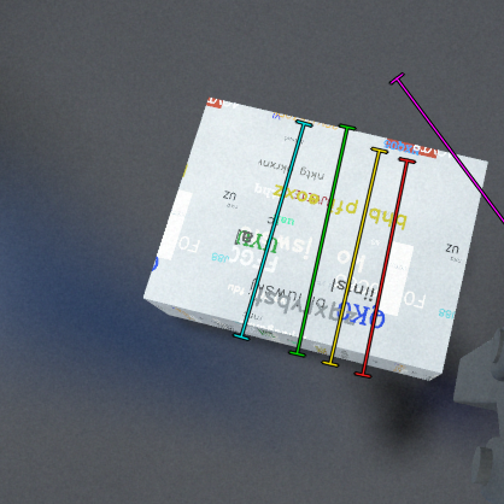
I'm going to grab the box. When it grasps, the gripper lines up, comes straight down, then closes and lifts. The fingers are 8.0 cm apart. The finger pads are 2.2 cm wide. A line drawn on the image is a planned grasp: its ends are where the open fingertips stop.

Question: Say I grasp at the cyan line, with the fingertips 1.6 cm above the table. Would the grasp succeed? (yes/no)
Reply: yes
